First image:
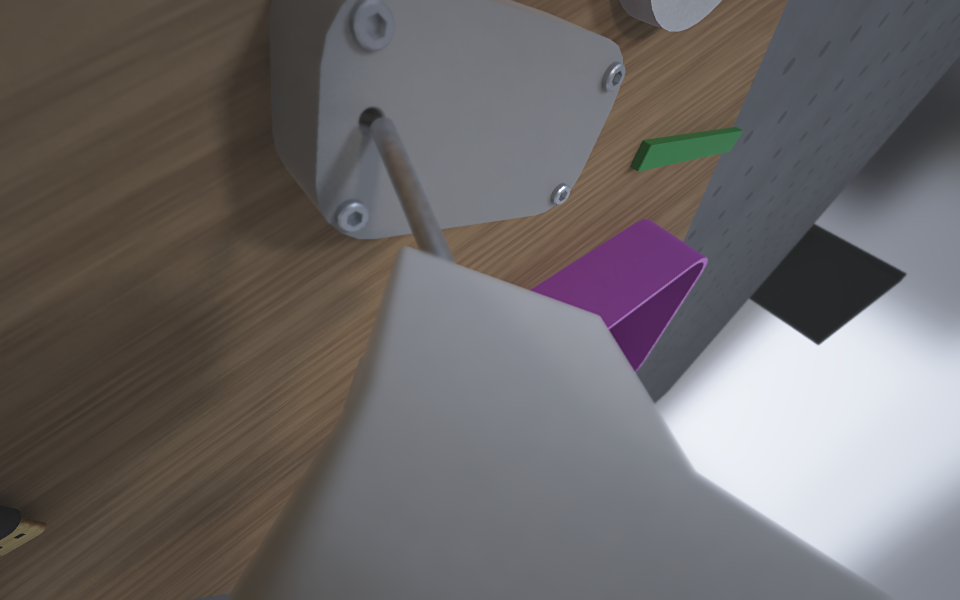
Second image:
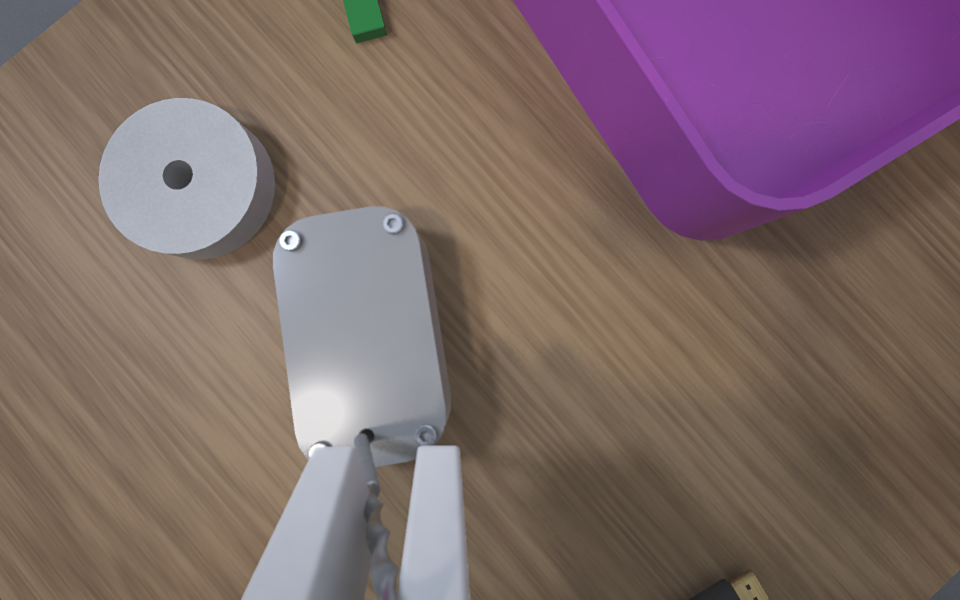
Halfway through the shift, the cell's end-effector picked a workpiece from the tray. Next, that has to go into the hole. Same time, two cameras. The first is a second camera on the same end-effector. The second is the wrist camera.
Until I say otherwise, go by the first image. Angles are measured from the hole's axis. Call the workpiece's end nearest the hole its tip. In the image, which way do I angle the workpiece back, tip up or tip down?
Tip down

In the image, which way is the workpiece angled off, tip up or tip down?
Tip up
